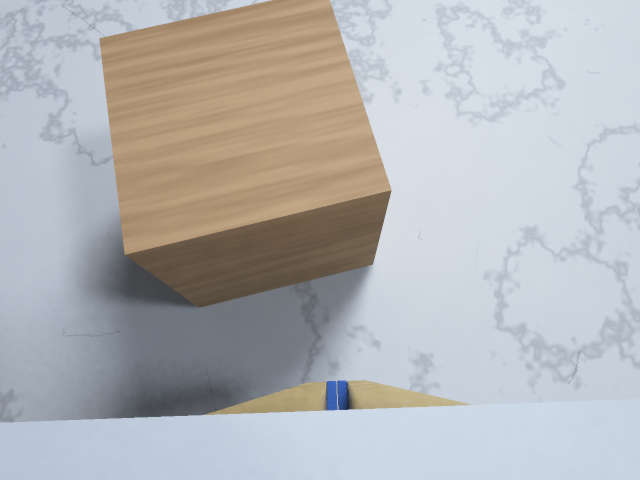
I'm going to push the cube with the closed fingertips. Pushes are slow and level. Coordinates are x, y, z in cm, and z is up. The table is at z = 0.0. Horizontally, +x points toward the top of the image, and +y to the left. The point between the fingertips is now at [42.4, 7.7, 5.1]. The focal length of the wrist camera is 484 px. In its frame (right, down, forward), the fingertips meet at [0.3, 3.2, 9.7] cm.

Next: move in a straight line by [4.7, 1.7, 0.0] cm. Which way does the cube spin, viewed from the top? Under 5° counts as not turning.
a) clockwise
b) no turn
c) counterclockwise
b

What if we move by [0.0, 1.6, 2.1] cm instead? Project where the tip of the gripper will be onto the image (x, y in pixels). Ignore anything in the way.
[234, 396]

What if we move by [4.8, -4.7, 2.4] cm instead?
[592, 116]

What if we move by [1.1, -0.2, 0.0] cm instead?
[348, 342]
